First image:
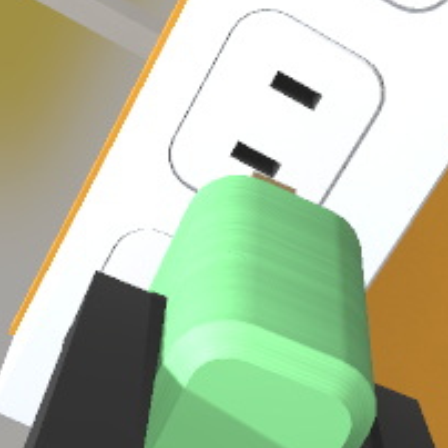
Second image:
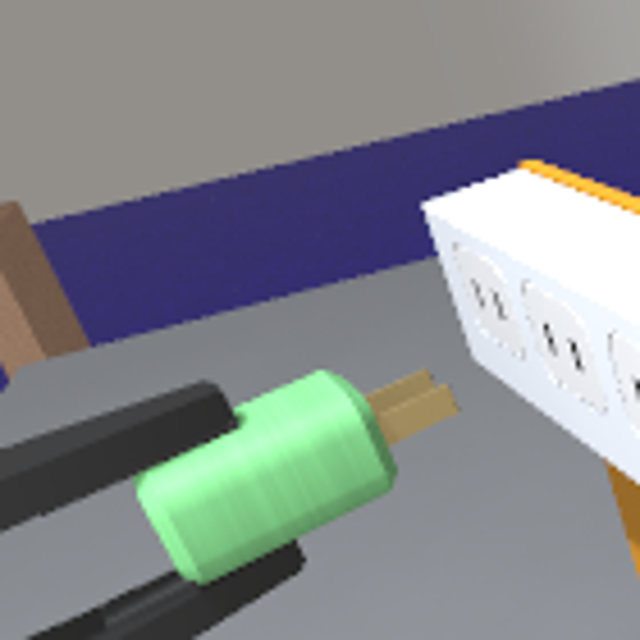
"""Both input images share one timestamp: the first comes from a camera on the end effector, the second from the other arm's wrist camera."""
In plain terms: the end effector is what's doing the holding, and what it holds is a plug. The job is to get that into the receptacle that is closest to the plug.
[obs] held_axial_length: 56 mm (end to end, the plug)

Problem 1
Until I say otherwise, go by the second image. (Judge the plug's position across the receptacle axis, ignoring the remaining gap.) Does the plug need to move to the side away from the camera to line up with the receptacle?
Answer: No
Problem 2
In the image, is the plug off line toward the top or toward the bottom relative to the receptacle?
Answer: Toward the top
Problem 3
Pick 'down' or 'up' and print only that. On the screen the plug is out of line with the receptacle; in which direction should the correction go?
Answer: down
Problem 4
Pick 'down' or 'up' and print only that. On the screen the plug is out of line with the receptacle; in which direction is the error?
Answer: up
